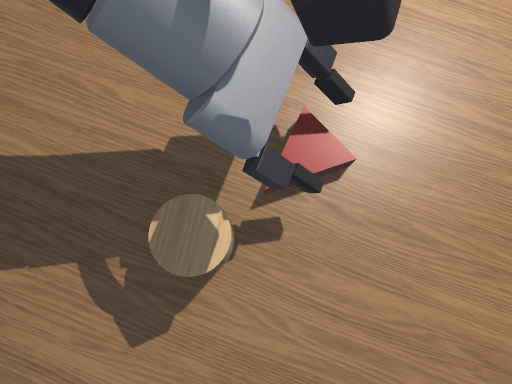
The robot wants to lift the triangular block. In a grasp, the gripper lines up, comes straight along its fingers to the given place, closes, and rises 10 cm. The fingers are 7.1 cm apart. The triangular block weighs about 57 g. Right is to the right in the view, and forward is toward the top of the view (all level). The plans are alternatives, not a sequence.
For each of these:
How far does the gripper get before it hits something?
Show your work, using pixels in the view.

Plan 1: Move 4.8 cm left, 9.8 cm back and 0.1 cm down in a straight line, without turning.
Path of the gripper's tip: (330, 141) to (273, 264)
Height above the table: 4.6 cm to 4.4 cm
Nothing is in the way.
Answer: All the way

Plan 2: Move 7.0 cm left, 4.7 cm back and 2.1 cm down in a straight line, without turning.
Path of the gripper's tip: (330, 141) to (244, 201)
Height above the table: 4.6 cm to 2.5 cm
After 3.9 cm, a finger hits the cylinder at (227, 217).
Answer: About 3.9 cm

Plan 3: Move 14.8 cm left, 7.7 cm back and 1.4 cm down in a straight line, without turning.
Path of the gripper's tip: (330, 141) to (146, 237)
Height above the table: 4.6 cm to 3.2 cm
After 5.2 cm, a finger hits the cylinder at (222, 209).
Answer: About 5.2 cm

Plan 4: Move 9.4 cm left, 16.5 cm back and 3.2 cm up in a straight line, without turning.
Path of the gripper's tip: (330, 141) to (201, 379)
Height above the table: 4.6 cm to 7.7 cm
Nothing is in the way.
Answer: All the way

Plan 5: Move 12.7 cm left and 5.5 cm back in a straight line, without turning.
Path of the gripper's tip: (330, 141) to (170, 207)
Height above the table: 4.6 cm to 4.6 cm
After 5.5 cm, a finger hits the cylinder at (223, 209).
Answer: About 5.5 cm
